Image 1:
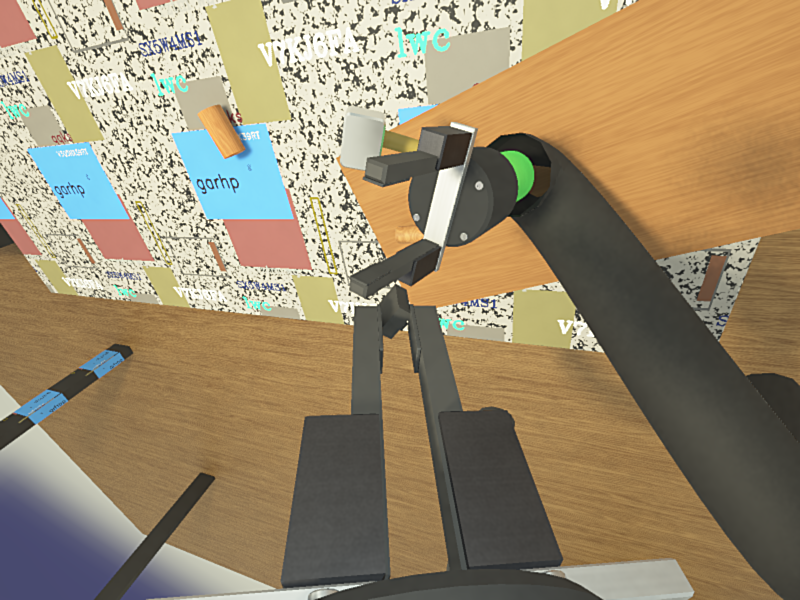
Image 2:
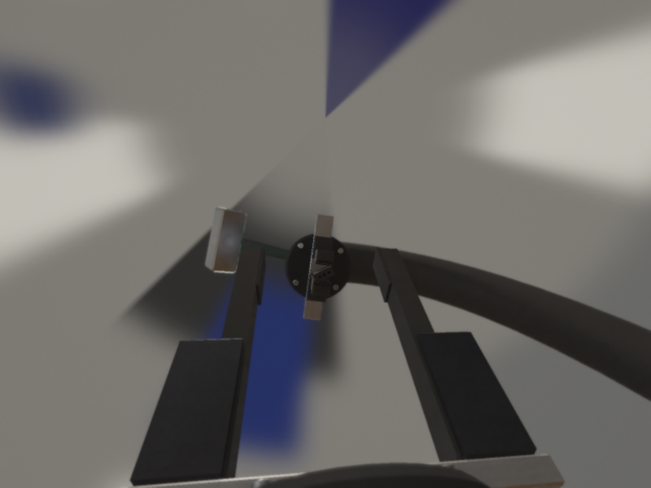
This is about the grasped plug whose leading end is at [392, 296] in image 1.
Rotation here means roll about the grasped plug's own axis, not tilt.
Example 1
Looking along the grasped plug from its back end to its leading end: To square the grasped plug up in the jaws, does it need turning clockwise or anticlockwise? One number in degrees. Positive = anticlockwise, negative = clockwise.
+32
